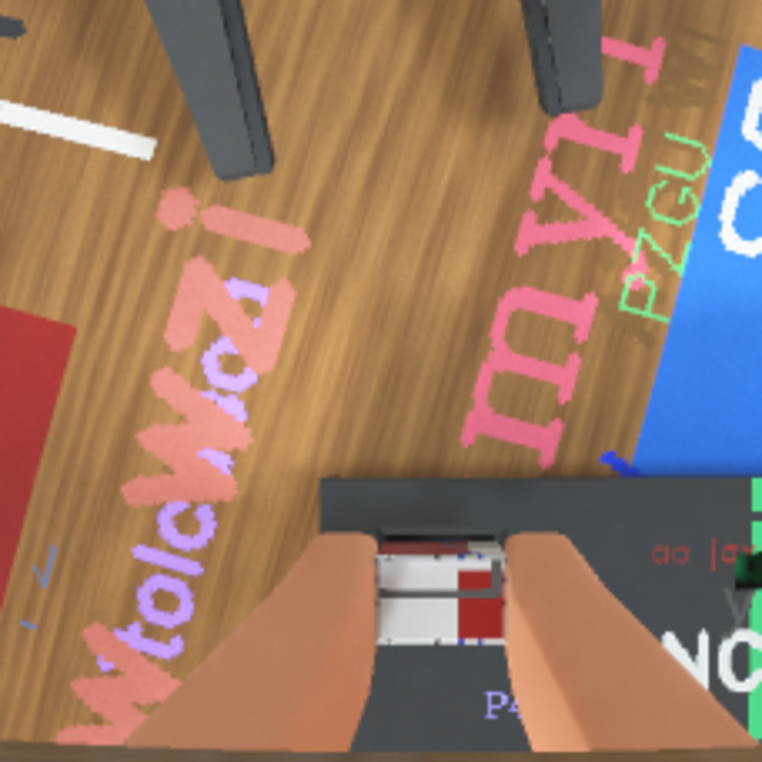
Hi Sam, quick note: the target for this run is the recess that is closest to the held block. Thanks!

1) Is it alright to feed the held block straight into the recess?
Yes. It's lined up and straight, so guide it straight in.
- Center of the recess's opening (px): (442, 574)
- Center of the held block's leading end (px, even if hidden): (440, 580)
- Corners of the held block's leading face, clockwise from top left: (386, 545), (494, 545), (494, 615), (386, 615)
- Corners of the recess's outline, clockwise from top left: (385, 535), (498, 535), (498, 613), (385, 613)
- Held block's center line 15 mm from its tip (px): (440, 591)
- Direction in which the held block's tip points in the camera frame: [-0.01, 0.05, 1.00]
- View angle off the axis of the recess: 5°
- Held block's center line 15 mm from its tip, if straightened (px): (440, 592)
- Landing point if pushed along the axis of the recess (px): (440, 574)
